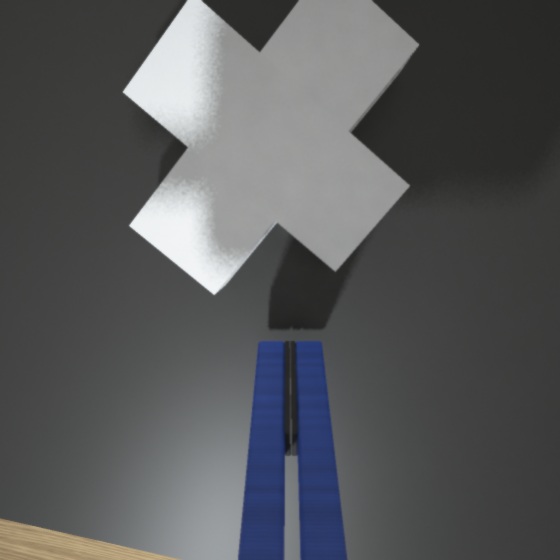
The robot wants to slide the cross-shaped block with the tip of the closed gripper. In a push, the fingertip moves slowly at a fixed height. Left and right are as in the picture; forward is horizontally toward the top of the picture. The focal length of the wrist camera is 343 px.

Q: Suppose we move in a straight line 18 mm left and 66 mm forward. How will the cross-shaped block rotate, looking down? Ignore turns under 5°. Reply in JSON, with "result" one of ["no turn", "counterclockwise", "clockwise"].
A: {"result": "clockwise"}

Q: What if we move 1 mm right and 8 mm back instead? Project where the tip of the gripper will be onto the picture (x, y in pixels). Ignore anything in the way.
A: (293, 375)

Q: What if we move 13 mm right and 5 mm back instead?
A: (332, 369)

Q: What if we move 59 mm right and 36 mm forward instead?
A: (497, 234)

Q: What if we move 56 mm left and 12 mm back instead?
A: (110, 386)
